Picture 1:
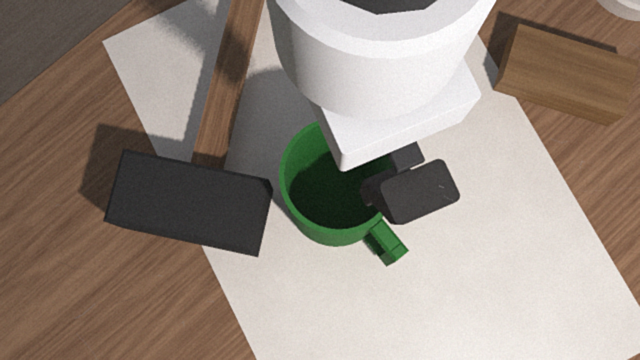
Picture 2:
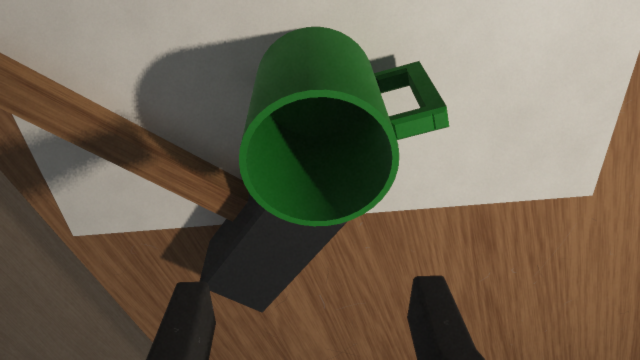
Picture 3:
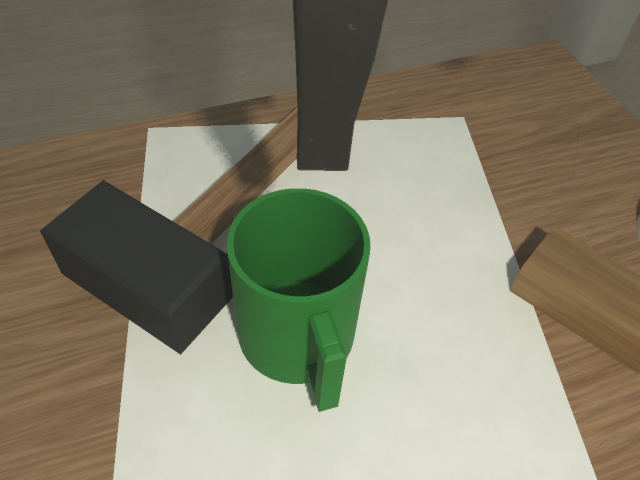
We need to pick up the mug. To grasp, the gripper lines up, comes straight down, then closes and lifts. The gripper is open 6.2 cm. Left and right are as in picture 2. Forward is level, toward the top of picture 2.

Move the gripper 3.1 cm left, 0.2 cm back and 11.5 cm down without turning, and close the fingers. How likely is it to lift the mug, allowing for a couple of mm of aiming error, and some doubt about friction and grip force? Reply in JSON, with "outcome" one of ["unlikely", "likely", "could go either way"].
{"outcome": "likely"}

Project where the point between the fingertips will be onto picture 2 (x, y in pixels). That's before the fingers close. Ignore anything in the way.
(249, 132)

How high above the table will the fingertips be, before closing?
7.4 cm

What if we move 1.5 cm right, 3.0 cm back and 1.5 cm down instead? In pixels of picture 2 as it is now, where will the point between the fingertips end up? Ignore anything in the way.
(351, 324)

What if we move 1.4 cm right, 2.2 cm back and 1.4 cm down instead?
(350, 311)

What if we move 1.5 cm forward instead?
(311, 266)
